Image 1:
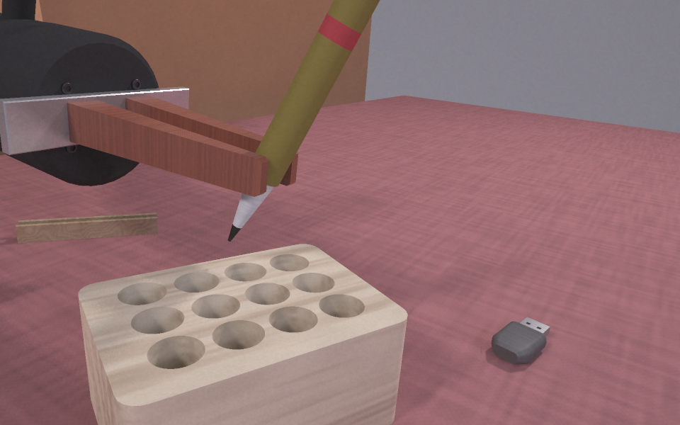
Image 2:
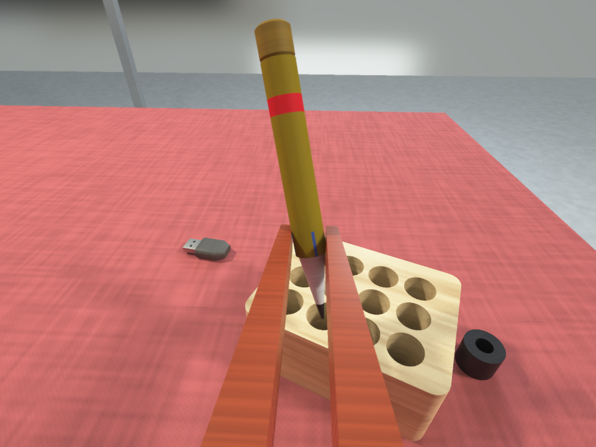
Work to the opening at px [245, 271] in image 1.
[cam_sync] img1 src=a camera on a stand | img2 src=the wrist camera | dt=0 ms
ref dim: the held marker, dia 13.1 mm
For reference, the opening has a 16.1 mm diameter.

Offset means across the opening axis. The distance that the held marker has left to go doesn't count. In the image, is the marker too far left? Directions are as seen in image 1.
Yes
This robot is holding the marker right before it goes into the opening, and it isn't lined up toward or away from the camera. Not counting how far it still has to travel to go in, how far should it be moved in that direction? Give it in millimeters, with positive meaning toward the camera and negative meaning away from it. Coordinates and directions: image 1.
+6.9 mm
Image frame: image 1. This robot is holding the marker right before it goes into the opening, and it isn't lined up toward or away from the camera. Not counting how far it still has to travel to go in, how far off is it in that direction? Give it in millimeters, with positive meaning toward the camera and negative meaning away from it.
-6.9 mm
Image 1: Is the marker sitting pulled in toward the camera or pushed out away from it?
Pushed out away from the camera, 6.9 mm.
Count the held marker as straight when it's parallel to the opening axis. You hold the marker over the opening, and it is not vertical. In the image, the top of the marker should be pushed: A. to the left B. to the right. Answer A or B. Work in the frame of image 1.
A
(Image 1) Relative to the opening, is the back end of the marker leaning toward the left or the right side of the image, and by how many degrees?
Toward the right side, 24 degrees
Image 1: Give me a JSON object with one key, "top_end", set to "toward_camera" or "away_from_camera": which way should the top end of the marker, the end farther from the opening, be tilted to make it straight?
{"top_end": "away_from_camera"}
